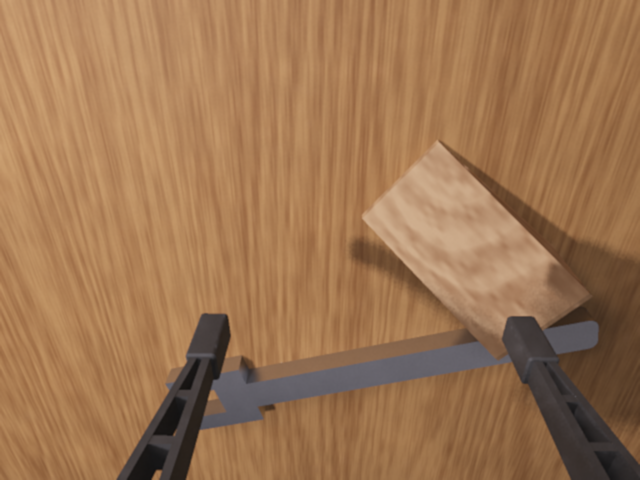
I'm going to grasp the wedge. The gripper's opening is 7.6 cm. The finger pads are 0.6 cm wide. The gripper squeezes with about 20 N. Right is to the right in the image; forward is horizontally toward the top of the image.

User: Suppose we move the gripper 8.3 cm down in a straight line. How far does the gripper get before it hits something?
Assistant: About 5.8 cm
